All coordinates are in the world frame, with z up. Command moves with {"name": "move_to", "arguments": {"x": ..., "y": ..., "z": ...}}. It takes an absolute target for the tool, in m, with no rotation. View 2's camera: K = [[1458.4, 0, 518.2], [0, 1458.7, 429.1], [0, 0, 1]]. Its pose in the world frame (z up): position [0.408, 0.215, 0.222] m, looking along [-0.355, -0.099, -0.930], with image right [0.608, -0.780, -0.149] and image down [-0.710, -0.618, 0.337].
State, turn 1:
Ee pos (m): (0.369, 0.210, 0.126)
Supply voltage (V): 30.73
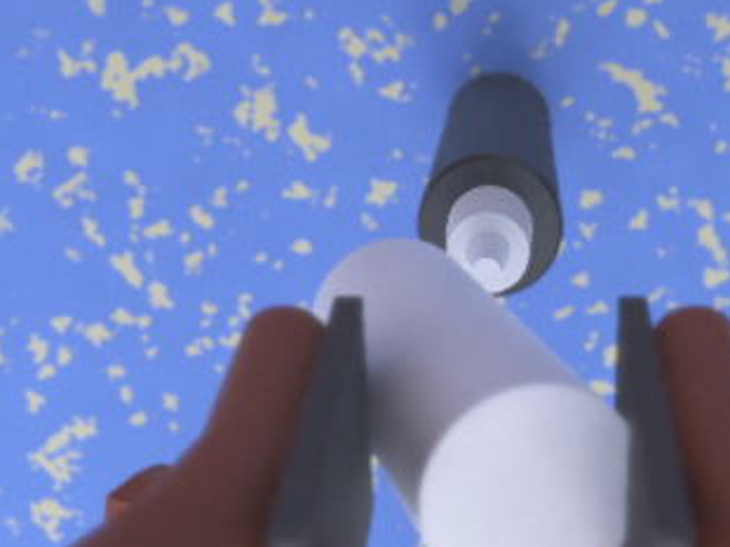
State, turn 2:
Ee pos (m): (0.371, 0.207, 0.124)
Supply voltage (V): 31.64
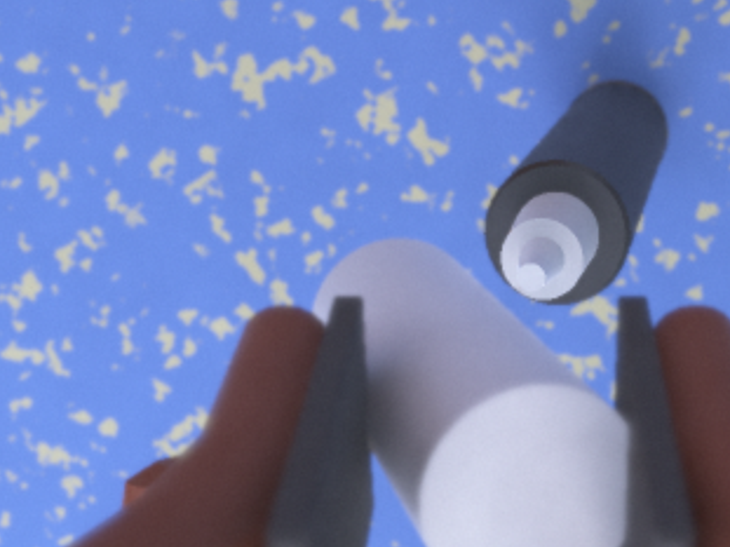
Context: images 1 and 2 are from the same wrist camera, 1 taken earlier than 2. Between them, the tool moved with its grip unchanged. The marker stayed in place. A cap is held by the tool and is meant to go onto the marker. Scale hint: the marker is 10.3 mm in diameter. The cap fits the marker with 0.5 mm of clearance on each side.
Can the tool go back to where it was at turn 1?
{"name": "move_to", "arguments": {"x": 0.369, "y": 0.210, "z": 0.126}}
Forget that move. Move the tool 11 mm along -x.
{"name": "move_to", "arguments": {"x": 0.360, "y": 0.207, "z": 0.124}}
